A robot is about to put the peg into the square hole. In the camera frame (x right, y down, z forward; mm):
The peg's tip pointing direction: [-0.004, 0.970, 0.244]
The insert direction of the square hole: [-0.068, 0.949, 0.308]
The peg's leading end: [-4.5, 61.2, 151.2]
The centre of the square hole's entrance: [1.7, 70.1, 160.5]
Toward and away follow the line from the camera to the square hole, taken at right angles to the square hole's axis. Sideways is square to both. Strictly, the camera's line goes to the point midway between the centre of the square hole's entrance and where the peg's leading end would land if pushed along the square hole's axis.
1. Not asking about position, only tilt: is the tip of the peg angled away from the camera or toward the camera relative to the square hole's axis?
Toward
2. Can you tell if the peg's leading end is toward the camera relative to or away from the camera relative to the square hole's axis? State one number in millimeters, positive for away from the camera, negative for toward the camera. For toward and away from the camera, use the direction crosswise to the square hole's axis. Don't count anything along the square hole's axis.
-6
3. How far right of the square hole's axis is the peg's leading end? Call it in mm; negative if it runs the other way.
-7
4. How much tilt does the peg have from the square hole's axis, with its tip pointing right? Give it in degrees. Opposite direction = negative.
4
